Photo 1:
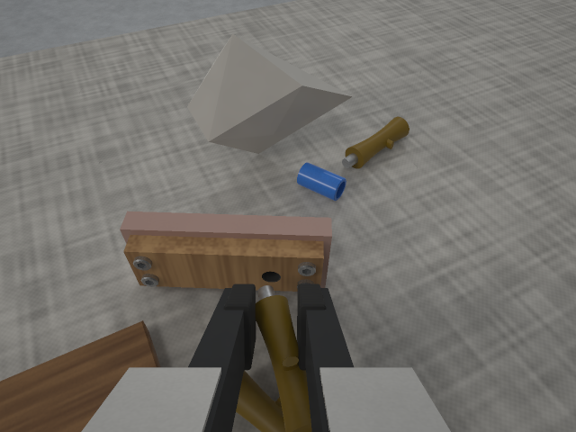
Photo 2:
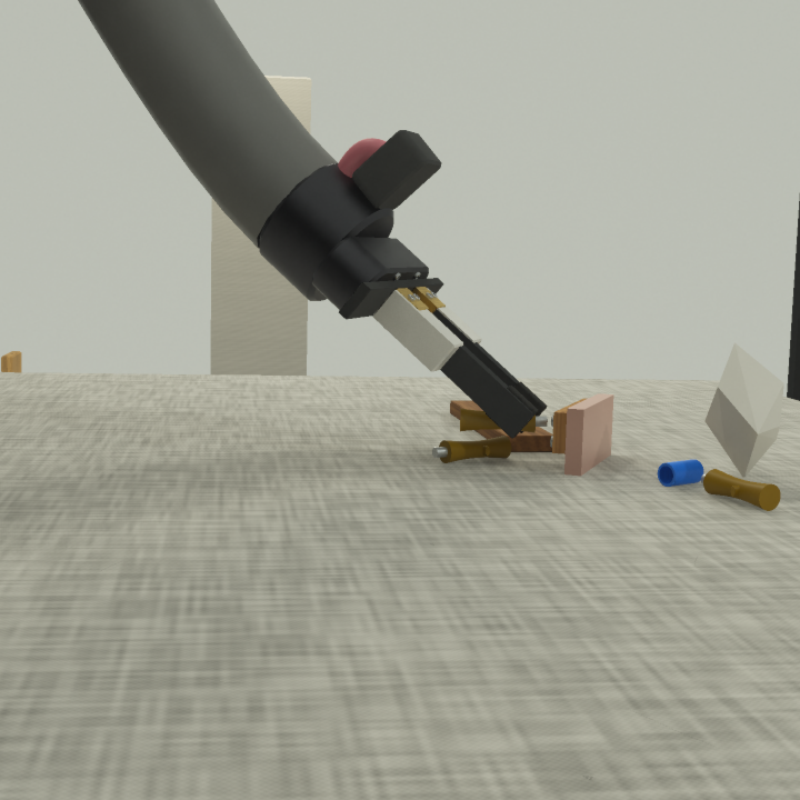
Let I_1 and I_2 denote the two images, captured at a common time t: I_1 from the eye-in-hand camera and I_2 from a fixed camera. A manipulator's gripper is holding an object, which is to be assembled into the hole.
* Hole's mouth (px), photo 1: [271, 277]
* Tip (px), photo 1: [265, 289]
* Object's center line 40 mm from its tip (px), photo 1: [301, 408]
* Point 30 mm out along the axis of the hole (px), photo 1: [264, 357]
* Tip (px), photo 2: [547, 421]
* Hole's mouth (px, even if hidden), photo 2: [561, 431]
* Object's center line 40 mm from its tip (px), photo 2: [471, 420]
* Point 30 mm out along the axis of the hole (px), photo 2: [506, 426]
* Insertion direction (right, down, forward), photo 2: [0.93, 0.07, -0.36]
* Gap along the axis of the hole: 8.2 mm
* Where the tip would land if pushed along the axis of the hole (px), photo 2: [562, 422]
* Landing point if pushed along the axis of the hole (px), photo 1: [266, 269]
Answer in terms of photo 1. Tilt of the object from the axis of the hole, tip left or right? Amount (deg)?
Left, 19°
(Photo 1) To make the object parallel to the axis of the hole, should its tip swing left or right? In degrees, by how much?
Right, 19°
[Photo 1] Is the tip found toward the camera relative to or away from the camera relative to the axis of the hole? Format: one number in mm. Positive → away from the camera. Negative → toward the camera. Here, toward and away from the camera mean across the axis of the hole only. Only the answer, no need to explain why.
-4.2
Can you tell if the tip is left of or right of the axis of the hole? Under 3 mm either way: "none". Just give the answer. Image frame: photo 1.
none
